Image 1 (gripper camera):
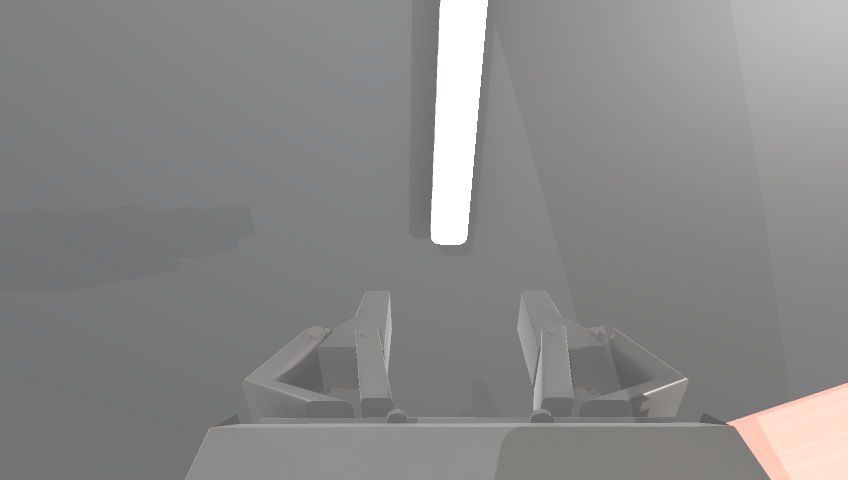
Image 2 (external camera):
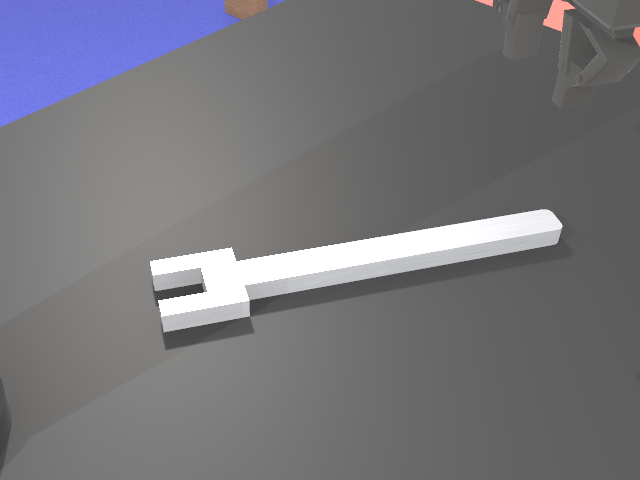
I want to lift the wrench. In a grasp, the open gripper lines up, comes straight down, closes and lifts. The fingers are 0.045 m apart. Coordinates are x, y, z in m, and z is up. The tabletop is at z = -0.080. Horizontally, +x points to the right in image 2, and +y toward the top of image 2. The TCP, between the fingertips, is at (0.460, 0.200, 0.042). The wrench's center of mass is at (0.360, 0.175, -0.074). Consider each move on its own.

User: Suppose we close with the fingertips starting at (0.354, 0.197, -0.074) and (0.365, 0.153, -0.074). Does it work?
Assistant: Yes.

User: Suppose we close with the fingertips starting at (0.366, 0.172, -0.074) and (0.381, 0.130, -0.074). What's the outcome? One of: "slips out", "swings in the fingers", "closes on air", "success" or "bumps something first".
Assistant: bumps something first

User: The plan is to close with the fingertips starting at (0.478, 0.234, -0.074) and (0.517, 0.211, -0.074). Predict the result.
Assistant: A finger catches its edge, and pushes it aside.

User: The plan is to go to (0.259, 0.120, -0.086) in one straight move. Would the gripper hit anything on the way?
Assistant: Yes

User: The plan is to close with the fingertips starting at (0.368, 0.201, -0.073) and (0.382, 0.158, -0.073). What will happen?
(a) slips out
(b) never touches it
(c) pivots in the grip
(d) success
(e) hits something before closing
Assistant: d

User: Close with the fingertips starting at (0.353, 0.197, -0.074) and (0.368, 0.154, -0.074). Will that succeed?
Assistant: Yes

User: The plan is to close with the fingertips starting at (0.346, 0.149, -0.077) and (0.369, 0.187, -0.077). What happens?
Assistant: A finger hits the wrench on the way in.

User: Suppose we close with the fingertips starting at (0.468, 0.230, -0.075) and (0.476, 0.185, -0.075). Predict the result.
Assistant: It swings in the fingers, since they grip too far from its center of mass.

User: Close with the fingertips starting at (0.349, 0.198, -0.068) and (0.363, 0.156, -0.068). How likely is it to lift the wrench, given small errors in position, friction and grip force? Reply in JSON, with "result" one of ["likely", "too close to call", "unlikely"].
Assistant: {"result": "too close to call"}

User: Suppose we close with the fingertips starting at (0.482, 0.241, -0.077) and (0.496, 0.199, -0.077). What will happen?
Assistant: It swings in the fingers, since they grip too far from its center of mass.

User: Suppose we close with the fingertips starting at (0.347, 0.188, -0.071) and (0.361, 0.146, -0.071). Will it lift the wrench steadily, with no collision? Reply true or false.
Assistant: true

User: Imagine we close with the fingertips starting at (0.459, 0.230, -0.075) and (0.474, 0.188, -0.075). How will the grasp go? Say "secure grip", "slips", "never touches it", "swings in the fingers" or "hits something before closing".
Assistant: swings in the fingers
